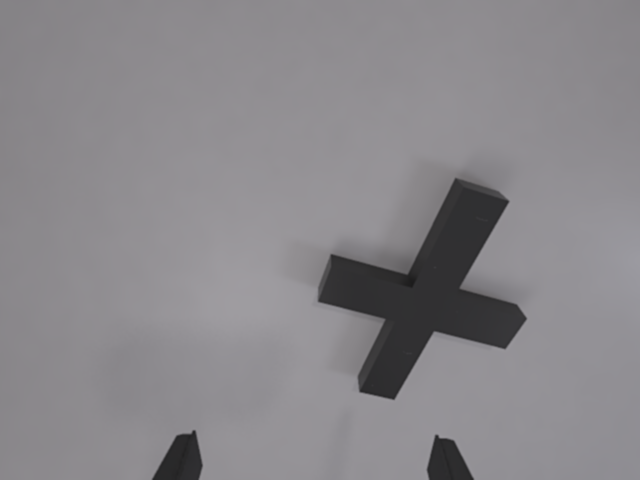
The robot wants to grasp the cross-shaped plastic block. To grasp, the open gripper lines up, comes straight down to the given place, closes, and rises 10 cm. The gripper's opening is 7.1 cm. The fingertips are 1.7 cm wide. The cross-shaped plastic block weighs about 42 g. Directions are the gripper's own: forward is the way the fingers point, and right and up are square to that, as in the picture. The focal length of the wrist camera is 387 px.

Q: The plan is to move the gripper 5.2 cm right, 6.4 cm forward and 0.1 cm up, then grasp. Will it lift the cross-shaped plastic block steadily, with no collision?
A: No
